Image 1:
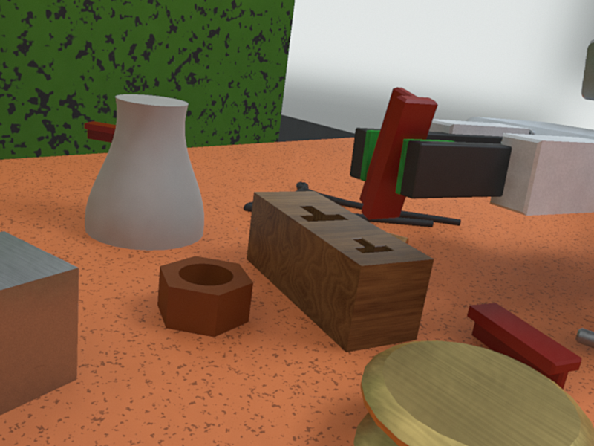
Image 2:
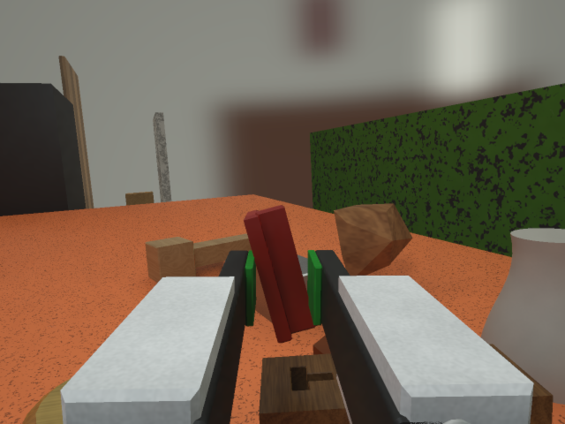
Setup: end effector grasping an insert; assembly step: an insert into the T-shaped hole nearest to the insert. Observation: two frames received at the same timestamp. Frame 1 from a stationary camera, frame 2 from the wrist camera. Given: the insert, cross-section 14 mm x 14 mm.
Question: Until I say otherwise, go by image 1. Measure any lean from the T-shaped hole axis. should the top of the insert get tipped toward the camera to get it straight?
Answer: no
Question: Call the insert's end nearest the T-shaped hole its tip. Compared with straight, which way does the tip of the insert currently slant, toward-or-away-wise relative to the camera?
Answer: Away from the camera
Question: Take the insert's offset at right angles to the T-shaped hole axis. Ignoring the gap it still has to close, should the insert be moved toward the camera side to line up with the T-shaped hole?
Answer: No
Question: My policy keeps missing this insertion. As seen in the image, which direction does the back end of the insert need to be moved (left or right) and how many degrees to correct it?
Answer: Left, 7 degrees
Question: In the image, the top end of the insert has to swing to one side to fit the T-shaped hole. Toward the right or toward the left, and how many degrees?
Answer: Toward the left, 7°
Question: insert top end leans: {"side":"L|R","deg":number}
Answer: {"side":"R","deg":7}
